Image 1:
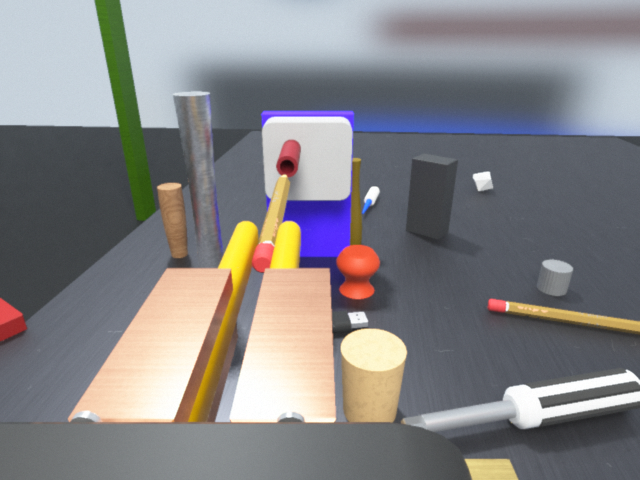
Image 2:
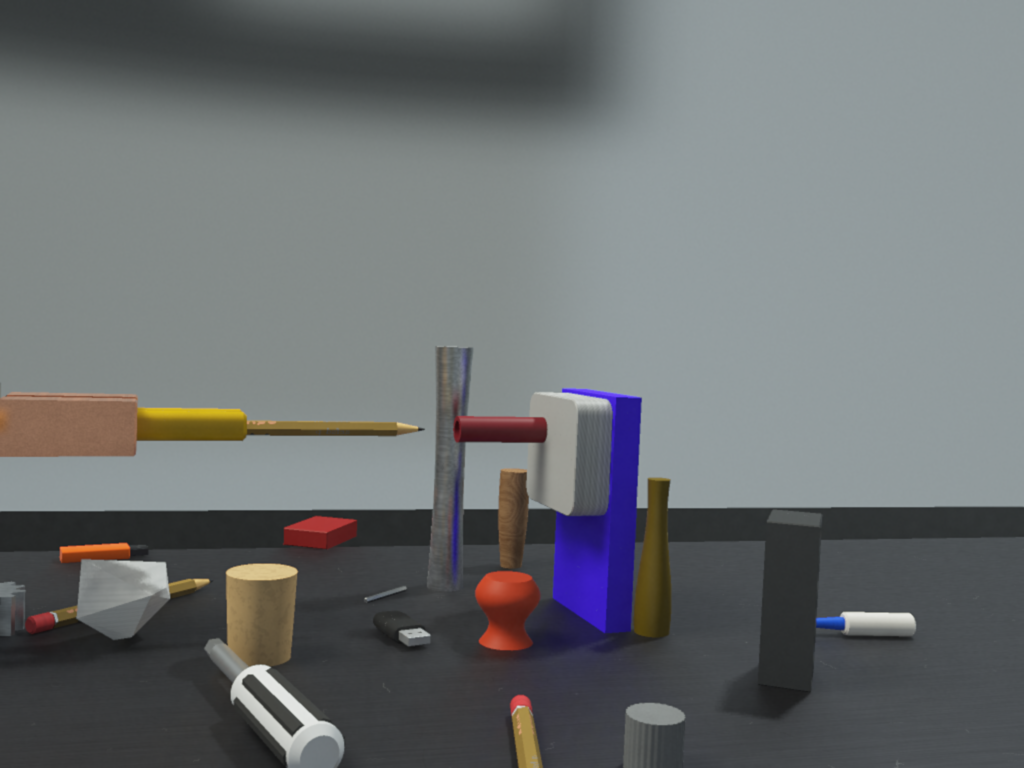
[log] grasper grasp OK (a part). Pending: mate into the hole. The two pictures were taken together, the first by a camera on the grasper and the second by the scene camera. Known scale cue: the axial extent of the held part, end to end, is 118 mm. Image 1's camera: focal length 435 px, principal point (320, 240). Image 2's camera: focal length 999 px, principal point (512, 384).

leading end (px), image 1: (285, 174)
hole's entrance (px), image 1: (287, 166)
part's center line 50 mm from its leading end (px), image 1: (278, 202)
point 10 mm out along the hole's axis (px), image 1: (286, 170)
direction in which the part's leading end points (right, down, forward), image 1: [0.00, -0.42, 0.91]
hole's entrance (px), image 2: (457, 429)
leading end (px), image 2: (424, 429)
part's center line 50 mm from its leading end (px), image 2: (333, 428)
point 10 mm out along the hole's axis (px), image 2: (439, 429)
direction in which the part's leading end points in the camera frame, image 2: [0.94, 0.02, 0.35]
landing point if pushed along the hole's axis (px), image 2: (457, 429)
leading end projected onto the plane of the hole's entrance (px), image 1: (287, 166)
